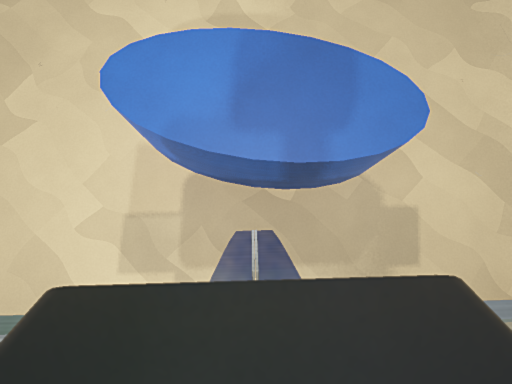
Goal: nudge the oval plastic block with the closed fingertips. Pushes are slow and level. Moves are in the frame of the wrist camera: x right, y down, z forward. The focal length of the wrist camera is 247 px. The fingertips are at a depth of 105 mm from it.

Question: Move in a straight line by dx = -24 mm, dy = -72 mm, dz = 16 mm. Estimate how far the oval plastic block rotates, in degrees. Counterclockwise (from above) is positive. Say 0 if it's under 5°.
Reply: -40

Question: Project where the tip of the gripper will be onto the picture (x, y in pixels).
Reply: (206, 82)

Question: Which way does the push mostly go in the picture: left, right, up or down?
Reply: up
